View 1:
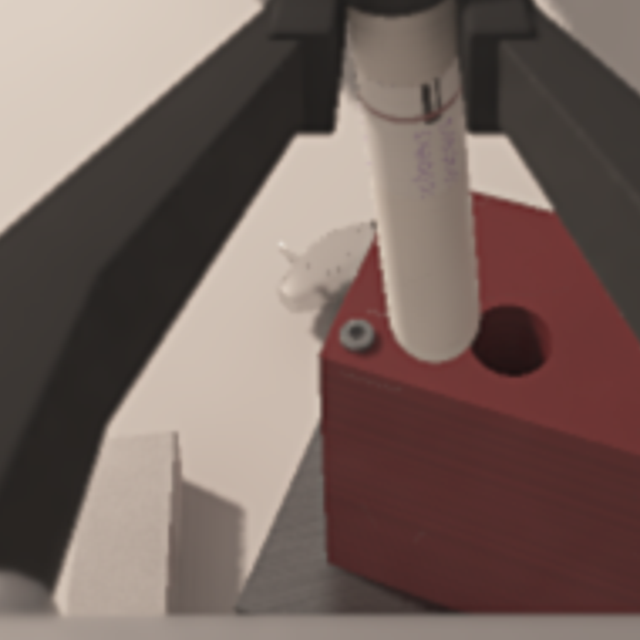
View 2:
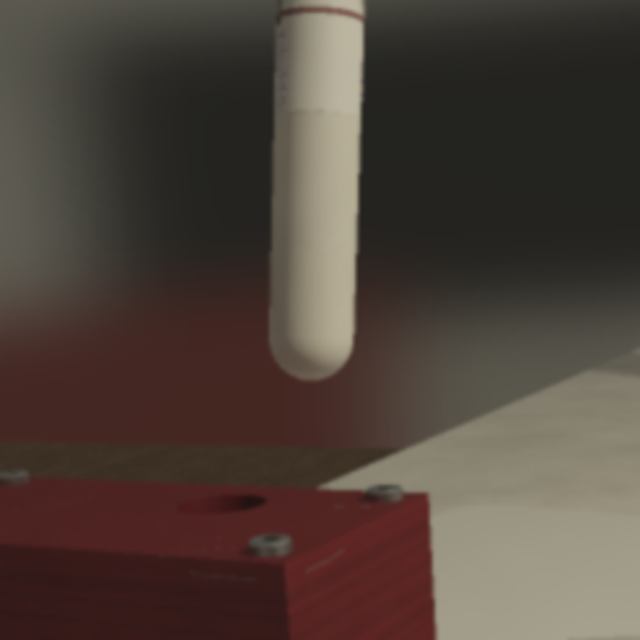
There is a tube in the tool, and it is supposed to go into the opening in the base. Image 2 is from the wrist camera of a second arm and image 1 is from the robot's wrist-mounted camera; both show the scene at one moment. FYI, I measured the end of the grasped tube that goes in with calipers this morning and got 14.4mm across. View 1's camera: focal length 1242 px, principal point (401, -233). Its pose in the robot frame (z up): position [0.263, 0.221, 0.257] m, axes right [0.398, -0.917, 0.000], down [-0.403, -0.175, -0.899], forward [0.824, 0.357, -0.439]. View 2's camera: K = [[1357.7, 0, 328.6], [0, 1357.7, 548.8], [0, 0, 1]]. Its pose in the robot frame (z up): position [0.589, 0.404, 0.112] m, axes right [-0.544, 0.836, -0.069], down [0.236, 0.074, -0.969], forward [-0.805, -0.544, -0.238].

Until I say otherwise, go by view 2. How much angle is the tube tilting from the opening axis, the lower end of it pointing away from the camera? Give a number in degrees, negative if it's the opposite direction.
-5

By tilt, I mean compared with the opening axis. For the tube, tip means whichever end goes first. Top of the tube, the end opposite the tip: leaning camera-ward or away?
Away

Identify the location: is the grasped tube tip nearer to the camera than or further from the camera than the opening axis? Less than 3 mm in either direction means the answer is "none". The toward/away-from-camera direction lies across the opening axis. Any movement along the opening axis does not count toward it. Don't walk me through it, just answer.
further

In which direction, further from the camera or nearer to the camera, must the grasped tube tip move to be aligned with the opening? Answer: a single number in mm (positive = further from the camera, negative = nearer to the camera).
-11.3

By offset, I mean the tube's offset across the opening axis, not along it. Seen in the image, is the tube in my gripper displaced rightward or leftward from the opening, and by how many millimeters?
Rightward, 16.7 mm

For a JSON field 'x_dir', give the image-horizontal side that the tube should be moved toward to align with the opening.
left

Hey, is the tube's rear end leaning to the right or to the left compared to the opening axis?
right

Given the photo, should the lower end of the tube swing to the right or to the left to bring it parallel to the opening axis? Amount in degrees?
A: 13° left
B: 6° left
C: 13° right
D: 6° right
D
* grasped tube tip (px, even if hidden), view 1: (437, 338)
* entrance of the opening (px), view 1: (510, 339)
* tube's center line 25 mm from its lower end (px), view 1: (426, 240)
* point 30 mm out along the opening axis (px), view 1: (517, 216)
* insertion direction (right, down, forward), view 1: [0.00, 0.90, 0.44]
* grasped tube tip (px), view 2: (310, 379)
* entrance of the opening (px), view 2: (221, 504)
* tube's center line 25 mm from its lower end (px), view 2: (314, 231)
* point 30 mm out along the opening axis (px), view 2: (205, 324)
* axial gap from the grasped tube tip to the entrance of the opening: 18.5 mm
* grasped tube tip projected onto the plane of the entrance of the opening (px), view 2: (317, 483)
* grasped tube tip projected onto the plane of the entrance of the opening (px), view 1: (436, 414)
